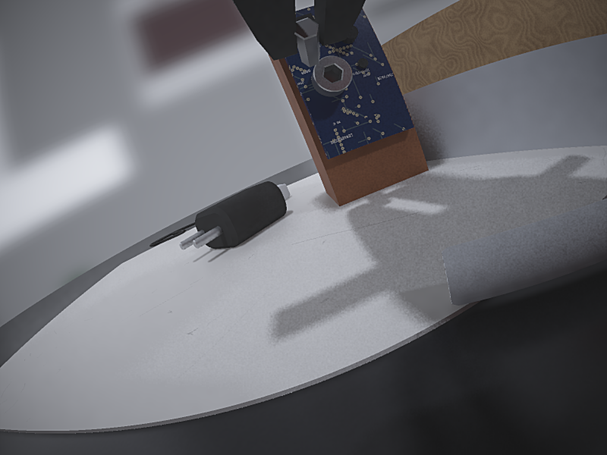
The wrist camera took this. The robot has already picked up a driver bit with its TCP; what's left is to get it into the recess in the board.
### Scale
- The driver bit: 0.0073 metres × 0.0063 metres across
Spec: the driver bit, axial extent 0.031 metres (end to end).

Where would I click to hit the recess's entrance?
[333, 73]

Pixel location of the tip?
[311, 58]

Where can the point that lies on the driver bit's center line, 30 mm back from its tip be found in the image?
[306, 29]

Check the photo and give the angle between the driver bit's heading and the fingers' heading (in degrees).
29°

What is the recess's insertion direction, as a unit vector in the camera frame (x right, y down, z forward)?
[-0.06, -0.25, 0.97]

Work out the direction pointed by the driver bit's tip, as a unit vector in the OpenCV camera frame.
[0.06, -0.30, 0.95]

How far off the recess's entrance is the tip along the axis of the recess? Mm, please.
4.9 mm

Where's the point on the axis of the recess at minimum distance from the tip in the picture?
[335, 69]

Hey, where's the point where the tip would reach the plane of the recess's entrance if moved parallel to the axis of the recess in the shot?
[310, 62]

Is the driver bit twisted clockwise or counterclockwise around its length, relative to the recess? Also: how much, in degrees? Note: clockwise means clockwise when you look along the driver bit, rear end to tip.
0°

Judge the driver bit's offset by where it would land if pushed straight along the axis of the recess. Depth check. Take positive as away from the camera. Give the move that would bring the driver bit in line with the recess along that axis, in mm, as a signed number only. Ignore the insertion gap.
-0.9

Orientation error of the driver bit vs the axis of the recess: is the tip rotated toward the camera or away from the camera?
Away

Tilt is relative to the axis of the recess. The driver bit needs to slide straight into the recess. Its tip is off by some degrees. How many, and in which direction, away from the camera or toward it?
5 degrees, away from the camera.

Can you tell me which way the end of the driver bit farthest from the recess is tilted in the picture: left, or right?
Left

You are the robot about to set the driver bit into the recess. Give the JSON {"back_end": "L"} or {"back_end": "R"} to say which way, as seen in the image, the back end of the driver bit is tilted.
{"back_end": "L"}

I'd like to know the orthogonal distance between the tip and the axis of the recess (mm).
9.9 mm
